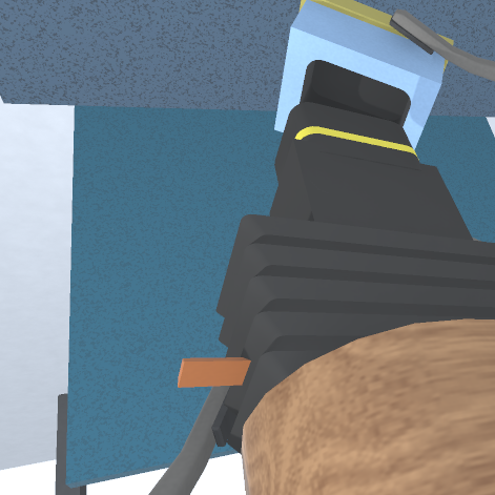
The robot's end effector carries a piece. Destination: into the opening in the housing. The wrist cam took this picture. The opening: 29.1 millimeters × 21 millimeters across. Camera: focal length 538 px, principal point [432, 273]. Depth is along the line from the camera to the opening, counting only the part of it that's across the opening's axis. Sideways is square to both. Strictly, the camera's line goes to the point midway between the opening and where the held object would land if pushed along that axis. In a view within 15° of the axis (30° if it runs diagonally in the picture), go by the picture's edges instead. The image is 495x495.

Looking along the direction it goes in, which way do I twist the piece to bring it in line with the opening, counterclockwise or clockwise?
Twist it 5.9° counterclockwise.
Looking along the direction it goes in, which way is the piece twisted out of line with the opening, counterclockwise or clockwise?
It's twisted 5.9° clockwise out of line.
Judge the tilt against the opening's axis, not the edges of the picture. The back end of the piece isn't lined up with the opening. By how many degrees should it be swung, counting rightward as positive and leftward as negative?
-21.7°
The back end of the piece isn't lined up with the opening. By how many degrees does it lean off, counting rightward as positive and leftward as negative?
+21.7°
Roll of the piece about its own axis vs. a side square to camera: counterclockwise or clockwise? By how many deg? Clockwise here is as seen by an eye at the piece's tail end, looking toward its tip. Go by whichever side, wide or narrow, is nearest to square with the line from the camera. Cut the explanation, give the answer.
clockwise, 34.0°
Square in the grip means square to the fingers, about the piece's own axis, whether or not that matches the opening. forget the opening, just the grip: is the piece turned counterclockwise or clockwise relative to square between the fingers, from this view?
clockwise
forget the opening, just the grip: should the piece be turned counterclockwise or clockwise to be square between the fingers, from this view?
counterclockwise
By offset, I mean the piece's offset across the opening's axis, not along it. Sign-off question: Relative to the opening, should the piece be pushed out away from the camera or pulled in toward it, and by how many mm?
Out away from the camera, 4.7 mm
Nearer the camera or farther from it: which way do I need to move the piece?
Farther from it.
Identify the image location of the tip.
[340, 146]
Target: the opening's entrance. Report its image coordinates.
[353, 107]
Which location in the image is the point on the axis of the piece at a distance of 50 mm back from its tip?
[394, 307]
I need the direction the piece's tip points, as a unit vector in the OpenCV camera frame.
[-0.31, -0.74, 0.60]
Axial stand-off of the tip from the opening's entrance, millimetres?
24.7 mm
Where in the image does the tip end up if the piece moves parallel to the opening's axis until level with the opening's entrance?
[357, 93]
